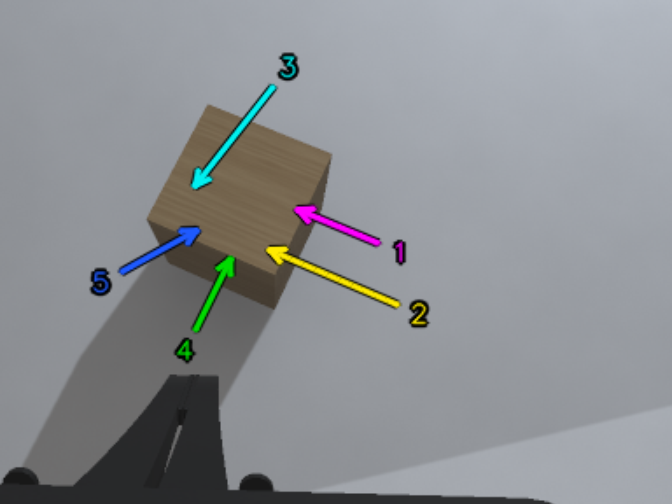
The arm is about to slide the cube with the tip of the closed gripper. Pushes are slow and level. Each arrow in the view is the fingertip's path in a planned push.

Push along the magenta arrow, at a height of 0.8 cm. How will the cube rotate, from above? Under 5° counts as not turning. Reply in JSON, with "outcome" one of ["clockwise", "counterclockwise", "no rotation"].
{"outcome": "counterclockwise"}
